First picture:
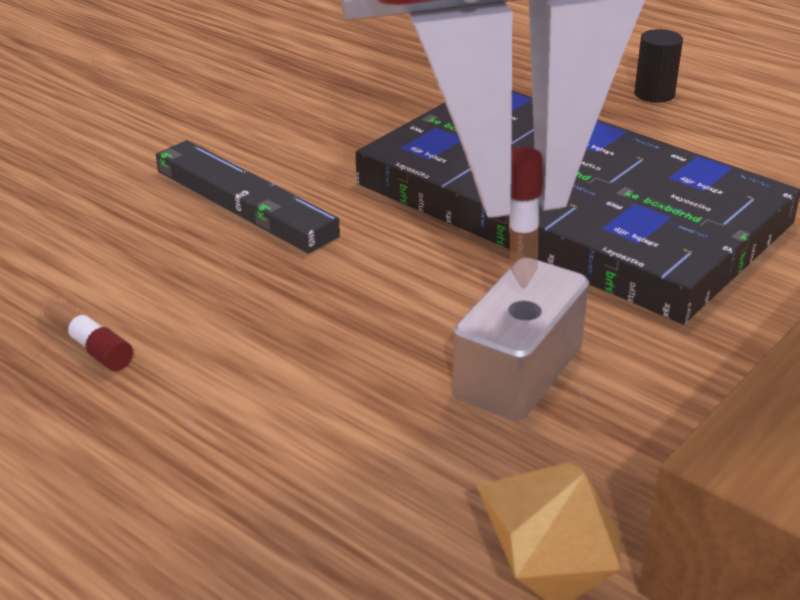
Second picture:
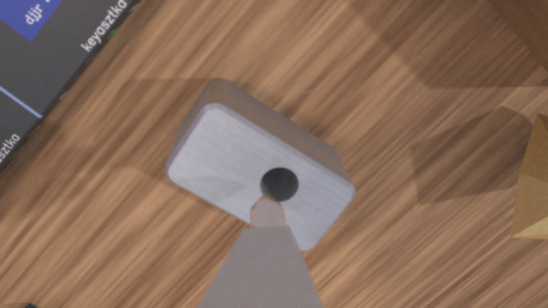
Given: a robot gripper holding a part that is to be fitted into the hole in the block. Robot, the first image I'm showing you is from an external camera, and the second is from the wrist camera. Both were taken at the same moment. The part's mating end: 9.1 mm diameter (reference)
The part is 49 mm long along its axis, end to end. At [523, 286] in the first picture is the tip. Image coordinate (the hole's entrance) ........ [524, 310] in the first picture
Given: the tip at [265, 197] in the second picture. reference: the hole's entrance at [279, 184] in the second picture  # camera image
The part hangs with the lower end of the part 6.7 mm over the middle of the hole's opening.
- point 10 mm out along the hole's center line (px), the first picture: [526, 285]
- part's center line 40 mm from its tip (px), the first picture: [524, 182]
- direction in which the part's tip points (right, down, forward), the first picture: [0.06, 0.81, 0.59]
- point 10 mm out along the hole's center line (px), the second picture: [282, 201]
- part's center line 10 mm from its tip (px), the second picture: [267, 217]
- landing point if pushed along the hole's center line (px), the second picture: [264, 185]
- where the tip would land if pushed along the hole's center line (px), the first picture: [522, 302]
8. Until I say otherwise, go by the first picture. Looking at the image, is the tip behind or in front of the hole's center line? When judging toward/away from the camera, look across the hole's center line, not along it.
behind
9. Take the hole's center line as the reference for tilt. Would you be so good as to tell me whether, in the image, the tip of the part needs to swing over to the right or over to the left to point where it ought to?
It needs to swing 3° over to the left.
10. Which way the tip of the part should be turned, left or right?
It should be turned to the left.
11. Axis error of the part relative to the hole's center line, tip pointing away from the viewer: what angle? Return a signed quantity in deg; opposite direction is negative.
1
